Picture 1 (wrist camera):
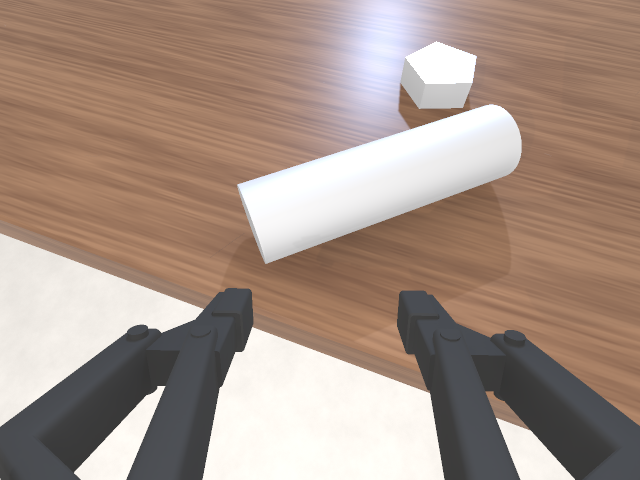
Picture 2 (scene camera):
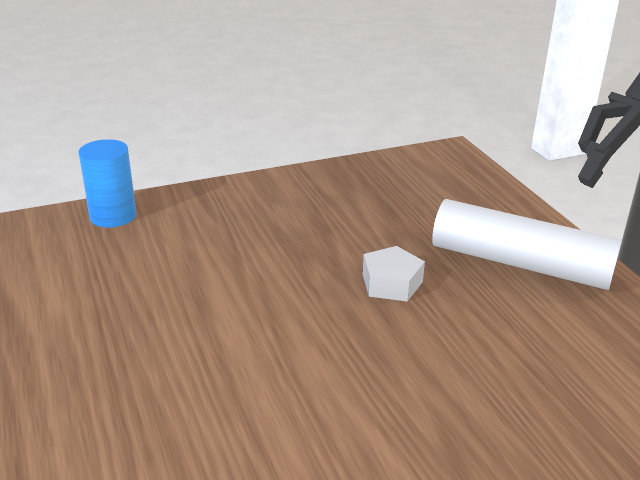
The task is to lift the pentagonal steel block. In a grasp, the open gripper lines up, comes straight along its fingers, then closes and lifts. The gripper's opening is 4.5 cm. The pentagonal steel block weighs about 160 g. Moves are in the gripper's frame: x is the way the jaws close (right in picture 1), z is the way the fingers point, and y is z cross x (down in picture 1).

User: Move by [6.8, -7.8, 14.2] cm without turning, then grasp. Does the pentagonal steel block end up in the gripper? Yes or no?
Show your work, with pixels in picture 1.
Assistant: Open fingertips: [403, 77] and [479, 78]
Their height above the table: 1.0 cm
Way in: clear.
The fingers overlap it by 1.7 cm from their tips.
Width at the pads: 3.7 cm
Once gripped, the pads press on it about 20° from head-on.
Weight: about 160 g
Center of mass: [439, 76]
The pads can hold that.
Answer: Yes

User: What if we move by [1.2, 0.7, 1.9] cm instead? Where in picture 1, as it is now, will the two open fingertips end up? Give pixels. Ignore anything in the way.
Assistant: [296, 299] and [420, 301]

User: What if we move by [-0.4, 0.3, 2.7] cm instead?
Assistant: [257, 279] and [375, 280]
